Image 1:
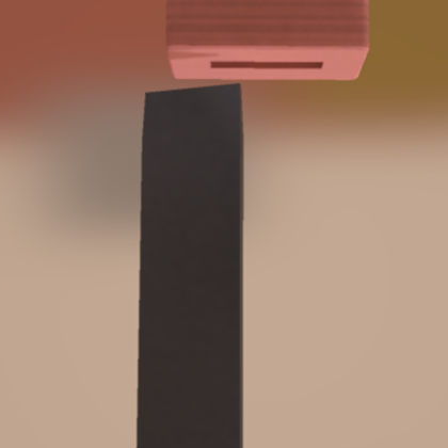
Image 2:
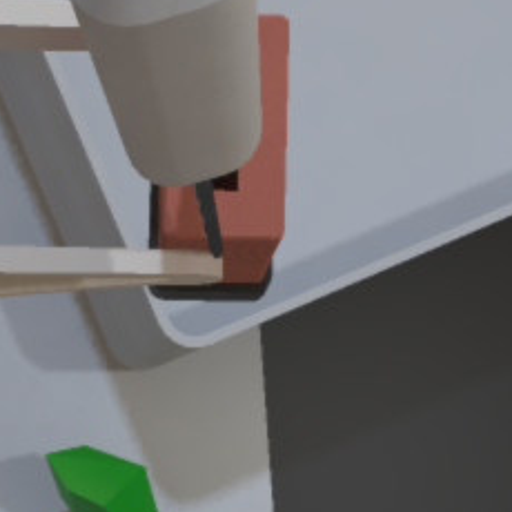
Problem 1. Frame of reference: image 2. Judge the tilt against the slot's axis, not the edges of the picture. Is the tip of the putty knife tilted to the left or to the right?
The tip is tilted to the right.

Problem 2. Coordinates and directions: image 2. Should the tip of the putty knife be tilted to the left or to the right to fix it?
The tip should be tilted to the left.

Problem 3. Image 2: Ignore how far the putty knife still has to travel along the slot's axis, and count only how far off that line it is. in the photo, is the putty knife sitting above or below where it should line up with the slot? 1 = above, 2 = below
2

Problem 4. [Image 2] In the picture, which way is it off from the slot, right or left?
left

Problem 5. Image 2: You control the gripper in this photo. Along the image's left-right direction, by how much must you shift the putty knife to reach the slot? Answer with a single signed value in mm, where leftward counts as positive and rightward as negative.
-3.4 mm

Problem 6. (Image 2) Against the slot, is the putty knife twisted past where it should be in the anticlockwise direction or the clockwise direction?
anticlockwise

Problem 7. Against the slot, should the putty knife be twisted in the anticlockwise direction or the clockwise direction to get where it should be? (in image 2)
clockwise

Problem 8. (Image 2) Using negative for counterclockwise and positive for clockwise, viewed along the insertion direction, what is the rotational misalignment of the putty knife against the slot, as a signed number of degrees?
-16°
